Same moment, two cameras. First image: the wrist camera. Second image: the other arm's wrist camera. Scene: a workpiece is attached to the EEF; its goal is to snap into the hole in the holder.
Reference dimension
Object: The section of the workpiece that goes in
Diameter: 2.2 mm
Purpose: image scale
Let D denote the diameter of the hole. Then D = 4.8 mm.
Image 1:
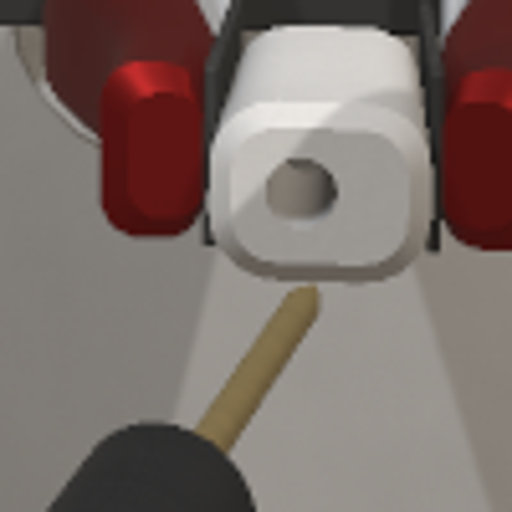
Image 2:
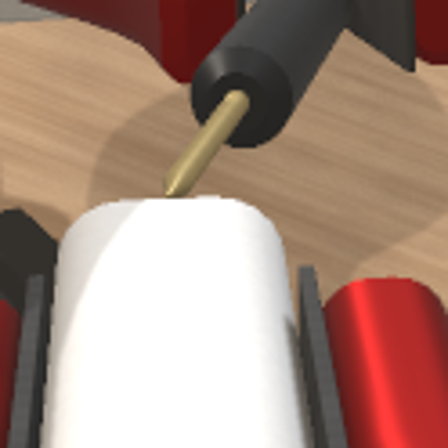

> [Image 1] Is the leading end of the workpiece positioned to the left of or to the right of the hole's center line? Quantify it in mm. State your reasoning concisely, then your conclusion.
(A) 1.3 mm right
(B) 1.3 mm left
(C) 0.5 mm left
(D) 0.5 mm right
Leading end at (315, 285), hole at (301, 192)
Gap along the axis ≈ 16.8 mm
Pushed straight in, it lands at (319, 229)
Its miss has a component of 19.3 px to the right
Scale that way ≈ 15.03 px/mm
Offset = 19.3 / 15.03 = 1.3 mm
Answer: A
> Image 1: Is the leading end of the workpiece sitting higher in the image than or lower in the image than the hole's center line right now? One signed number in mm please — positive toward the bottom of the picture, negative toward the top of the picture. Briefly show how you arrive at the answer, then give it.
Leading end at (315, 285), hole at (301, 192)
Gap along the axis ≈ 16.8 mm
Pushed straight in, it lands at (319, 229)
Its miss has a component of 36.2 px toward the bottom of the picture
Scale that way ≈ 14.66 px/mm
Offset = 36.2 / 14.66 = 2.5 mm
Answer: 2.5
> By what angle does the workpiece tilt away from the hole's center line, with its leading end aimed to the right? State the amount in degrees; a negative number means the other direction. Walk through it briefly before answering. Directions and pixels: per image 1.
Leading end at (315, 285)
30 mm back along its center line: (176, 494)
If it were straight, that would be at (305, 418)
The difference has a component of 128.9 px to the left
At about 19.74 px/mm, that's 128.9 / 19.74 = 6.5 mm
Its rear end leans asin(6.5 / 30) = 13° that way, so its leading end points to the right
Answer: 13
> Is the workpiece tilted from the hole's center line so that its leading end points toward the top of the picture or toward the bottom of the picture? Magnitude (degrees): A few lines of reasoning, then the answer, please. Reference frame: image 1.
Leading end at (315, 285)
30 mm back along its center line: (176, 494)
If it were straight, that would be at (305, 418)
The difference has a component of 88.1 px toward the bottom of the picture
At about 19.17 px/mm, that's 88.1 / 19.17 = 4.6 mm
Its rear end leans asin(4.6 / 30) = 9° that way, so its leading end points toward the top of the picture
Answer: Up, 9 deg
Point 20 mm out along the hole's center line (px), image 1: (293, 256)
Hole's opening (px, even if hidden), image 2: (189, 271)
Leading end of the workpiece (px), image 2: (167, 196)
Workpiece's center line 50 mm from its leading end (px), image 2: (272, 55)
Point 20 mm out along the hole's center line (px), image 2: (183, 147)
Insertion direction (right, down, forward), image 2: [0.02, 0.22, -0.97]
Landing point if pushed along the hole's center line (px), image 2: (171, 305)
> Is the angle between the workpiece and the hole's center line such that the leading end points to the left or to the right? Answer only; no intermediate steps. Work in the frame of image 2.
Left
